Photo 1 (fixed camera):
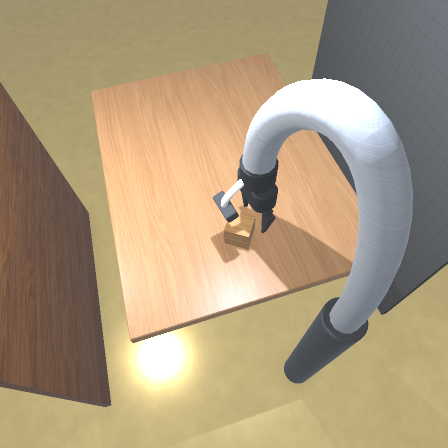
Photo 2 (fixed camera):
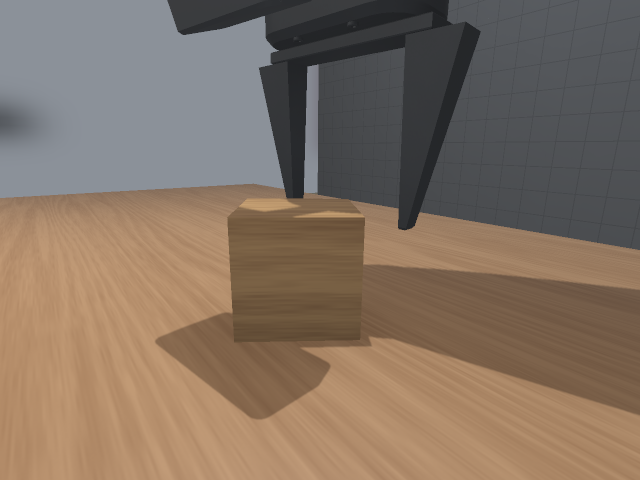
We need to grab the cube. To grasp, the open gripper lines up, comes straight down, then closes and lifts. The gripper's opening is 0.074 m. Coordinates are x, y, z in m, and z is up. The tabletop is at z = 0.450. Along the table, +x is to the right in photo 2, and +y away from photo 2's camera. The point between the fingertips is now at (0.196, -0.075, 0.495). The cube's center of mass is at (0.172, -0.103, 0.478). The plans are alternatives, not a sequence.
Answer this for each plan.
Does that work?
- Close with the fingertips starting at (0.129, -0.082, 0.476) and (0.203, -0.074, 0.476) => Yes
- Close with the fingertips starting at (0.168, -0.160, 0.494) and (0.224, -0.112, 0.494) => No
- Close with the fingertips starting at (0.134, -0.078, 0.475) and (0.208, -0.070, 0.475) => Yes
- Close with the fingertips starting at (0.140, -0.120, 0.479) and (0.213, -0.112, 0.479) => Yes
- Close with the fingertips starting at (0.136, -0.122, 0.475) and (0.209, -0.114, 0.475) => Yes
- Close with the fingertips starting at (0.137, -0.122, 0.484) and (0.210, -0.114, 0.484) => Yes
